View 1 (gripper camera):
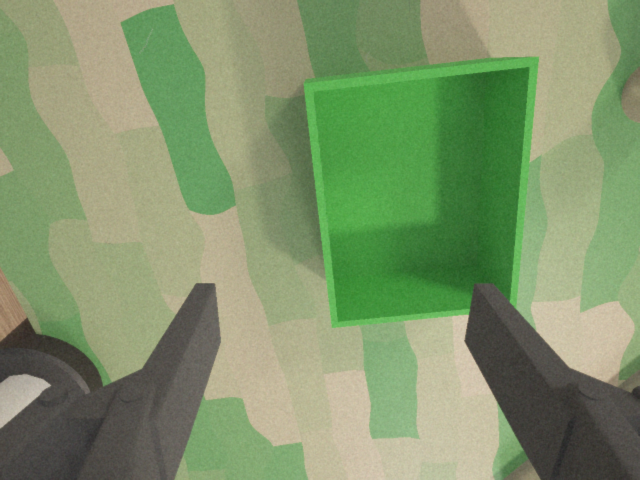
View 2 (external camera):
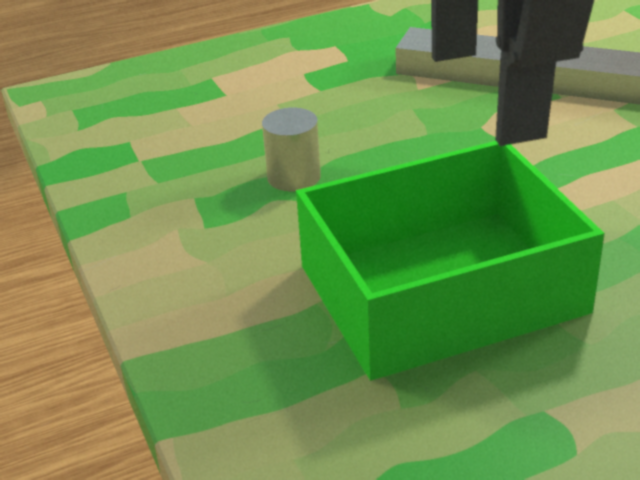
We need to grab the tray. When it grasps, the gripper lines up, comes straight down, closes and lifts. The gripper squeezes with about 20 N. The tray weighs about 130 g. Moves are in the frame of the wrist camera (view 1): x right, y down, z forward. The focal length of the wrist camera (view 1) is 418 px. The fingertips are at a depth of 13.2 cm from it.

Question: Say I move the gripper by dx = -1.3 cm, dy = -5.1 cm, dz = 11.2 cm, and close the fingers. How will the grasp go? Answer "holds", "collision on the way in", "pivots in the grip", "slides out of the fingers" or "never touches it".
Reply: holds

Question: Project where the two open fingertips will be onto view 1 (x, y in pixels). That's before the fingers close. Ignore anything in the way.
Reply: [243, 191] and [378, 191]

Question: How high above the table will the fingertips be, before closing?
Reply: 3.0 cm

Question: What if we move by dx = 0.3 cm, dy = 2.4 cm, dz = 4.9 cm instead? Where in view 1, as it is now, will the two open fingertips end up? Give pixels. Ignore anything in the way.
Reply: [252, 348] and [434, 348]

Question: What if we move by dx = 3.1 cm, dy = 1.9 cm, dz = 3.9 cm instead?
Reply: [318, 343] and [510, 342]
